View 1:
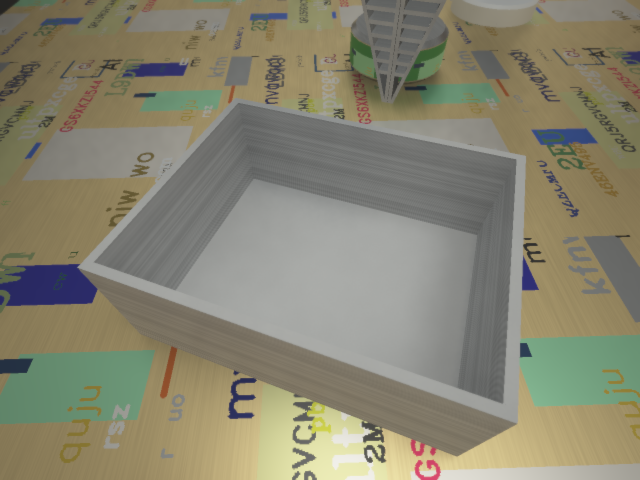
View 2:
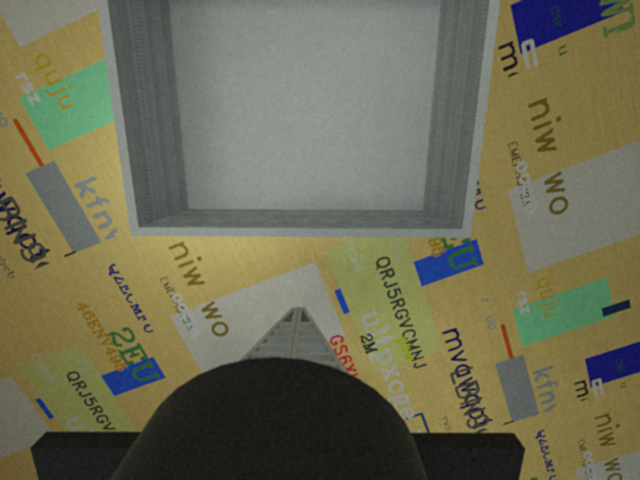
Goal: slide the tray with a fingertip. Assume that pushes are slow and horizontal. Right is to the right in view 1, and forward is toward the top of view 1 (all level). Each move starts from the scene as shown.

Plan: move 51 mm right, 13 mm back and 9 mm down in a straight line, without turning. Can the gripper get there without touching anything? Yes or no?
Yes

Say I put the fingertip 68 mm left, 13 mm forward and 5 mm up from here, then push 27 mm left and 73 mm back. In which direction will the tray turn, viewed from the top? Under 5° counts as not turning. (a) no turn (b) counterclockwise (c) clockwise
b

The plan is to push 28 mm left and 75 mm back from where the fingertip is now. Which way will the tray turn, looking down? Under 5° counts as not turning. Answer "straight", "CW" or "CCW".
straight

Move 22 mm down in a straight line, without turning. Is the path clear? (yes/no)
yes

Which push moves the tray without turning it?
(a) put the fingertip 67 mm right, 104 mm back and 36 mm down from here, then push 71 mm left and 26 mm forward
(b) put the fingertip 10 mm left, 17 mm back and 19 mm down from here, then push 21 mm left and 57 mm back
(b)

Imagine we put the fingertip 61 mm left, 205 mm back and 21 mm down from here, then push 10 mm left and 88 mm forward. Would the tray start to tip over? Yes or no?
No

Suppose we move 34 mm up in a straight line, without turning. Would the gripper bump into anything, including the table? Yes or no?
No

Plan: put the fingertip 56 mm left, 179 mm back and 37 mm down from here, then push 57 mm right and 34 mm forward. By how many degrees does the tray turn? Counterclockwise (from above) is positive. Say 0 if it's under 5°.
27

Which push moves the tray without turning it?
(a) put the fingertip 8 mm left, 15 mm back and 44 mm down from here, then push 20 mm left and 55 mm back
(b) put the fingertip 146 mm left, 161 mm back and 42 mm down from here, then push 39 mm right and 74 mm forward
(a)

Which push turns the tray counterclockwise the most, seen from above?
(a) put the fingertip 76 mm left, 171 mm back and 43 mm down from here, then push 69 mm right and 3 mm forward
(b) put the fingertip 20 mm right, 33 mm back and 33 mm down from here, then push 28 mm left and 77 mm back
(a)

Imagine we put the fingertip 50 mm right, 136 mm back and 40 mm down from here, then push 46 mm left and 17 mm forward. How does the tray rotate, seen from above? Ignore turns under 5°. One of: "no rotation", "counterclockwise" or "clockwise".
no rotation

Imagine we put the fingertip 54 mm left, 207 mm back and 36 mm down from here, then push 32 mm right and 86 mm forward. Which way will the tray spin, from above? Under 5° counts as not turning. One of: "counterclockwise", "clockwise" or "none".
counterclockwise
